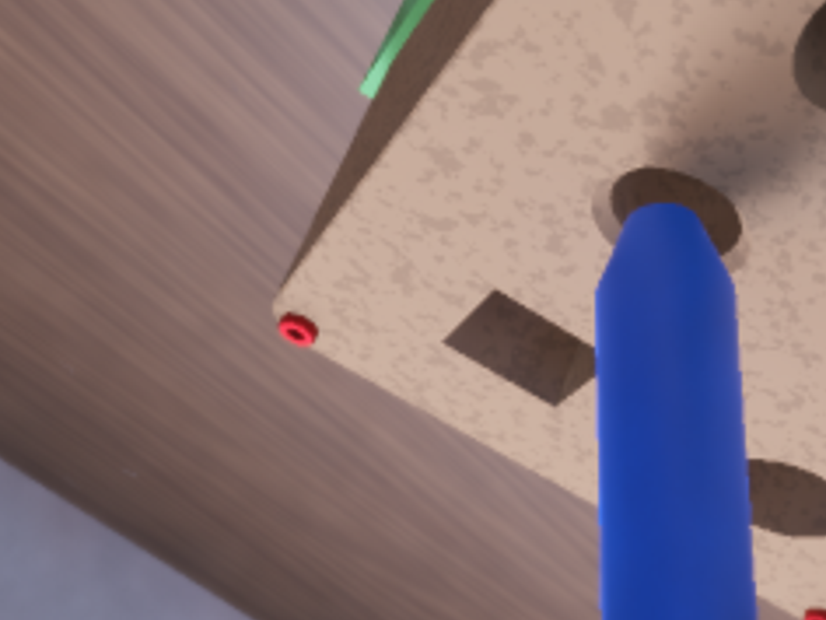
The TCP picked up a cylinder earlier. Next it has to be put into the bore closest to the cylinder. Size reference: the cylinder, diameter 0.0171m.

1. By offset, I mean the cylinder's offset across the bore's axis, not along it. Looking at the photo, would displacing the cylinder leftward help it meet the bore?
No
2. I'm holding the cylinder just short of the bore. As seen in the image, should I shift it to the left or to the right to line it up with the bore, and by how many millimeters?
To the right, 1.0 mm
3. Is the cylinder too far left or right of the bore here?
left
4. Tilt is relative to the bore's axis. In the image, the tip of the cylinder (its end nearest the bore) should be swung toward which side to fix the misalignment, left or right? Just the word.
right
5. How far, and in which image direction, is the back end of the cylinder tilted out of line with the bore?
18° to the right
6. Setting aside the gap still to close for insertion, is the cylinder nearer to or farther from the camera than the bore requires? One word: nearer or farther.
nearer
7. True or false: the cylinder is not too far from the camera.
True
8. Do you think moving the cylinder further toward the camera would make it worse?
Yes
